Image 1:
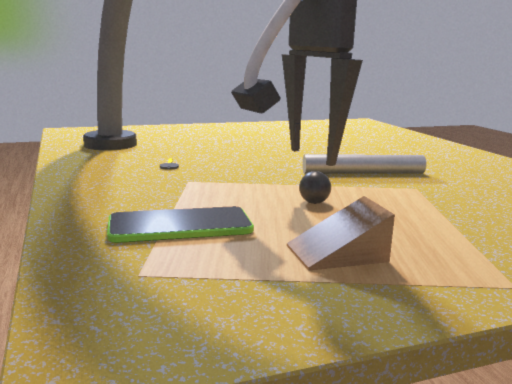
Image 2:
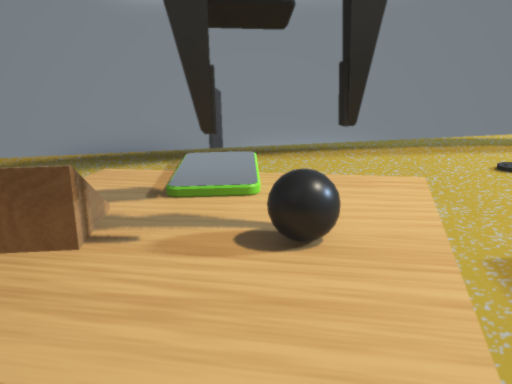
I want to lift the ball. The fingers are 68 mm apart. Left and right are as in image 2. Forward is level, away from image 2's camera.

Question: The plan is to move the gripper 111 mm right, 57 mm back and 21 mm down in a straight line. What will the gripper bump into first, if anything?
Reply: Nothing
